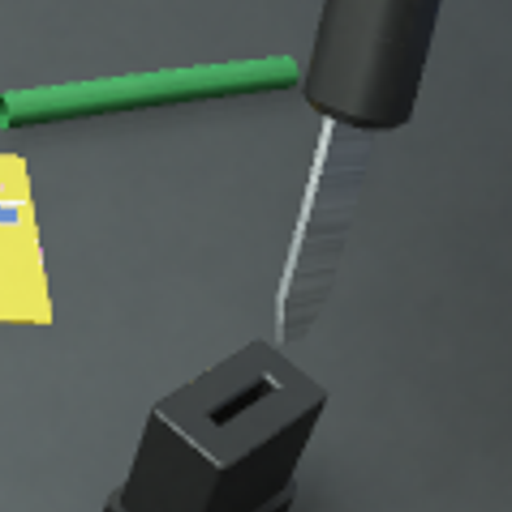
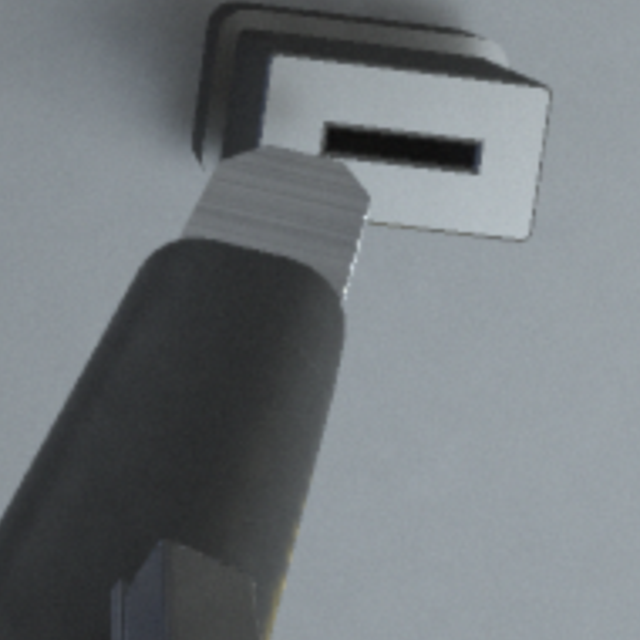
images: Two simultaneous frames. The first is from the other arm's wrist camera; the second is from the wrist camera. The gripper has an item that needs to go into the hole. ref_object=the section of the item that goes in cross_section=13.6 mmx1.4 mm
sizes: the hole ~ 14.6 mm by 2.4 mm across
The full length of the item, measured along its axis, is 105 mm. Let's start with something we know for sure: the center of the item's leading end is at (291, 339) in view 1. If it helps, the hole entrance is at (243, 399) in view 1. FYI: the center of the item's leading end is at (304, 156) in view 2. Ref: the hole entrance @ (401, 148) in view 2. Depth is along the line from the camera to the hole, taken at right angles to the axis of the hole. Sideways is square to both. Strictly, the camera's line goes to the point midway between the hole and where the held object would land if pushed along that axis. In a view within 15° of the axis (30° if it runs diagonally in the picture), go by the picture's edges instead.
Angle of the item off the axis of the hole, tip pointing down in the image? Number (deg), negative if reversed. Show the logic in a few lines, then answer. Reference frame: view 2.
Tip at (304, 156)
50 mm back along its center line: (203, 413)
If it were straight, that would be at (433, 287)
The difference has a component of 136.3 px down in the image
At about 15.13 px/mm, that's 136.3 / 15.13 = 9.0 mm
Its back end leans asin(9.0 / 50) = 10° that way, so its tip points up in the image
=> -10
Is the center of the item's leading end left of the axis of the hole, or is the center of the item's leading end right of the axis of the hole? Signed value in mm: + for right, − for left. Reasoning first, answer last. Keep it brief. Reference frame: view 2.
Tip at (304, 156), hole at (401, 148)
Gap along the axis ≈ 6.6 mm
Pushed straight in, it lands at (293, 144)
Its miss has a component of 108.3 px left
Scale that way ≈ 10.43 px/mm
Offset = 108.3 / 10.43 = 10.4 mm
=> -10.4
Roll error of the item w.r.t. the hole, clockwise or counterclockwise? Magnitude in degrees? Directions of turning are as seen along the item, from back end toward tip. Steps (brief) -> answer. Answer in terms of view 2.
Across its tip, its midline runs from (267, 147) to (342, 164)
Matched to the hole, that would run from (267, 149) to (342, 163)
So it's rolled about 2° clockwise
=> 2° clockwise
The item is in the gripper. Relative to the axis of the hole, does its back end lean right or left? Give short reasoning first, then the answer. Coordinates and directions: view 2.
Tip at (304, 156)
50 mm back along its center line: (203, 413)
If it were straight, that would be at (433, 287)
The difference has a component of 221.1 px left
At about 15.31 px/mm, that's 221.1 / 15.31 = 14.4 mm
Its back end leans asin(14.4 / 50) = 17° that way, so its tip points right
=> Left
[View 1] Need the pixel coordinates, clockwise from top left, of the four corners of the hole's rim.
(208, 414), (266, 375), (277, 385), (219, 423)
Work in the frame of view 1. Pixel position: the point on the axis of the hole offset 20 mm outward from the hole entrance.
(280, 305)
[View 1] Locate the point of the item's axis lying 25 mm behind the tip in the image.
(333, 190)
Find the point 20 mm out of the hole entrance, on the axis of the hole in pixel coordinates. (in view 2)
(453, 186)
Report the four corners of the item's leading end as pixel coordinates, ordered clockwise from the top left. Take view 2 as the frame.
(268, 144), (343, 161), (341, 168), (266, 151)
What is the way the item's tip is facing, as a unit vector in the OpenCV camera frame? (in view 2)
[0.25, -0.25, 0.93]
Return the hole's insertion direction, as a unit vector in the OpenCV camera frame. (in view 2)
[-0.04, -0.08, 1.00]
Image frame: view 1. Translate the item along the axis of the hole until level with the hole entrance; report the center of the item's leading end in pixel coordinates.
(279, 369)
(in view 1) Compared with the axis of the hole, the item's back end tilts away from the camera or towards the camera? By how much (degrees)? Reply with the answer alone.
19° away
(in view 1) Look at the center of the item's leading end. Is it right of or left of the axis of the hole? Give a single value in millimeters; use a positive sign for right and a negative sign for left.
3.4
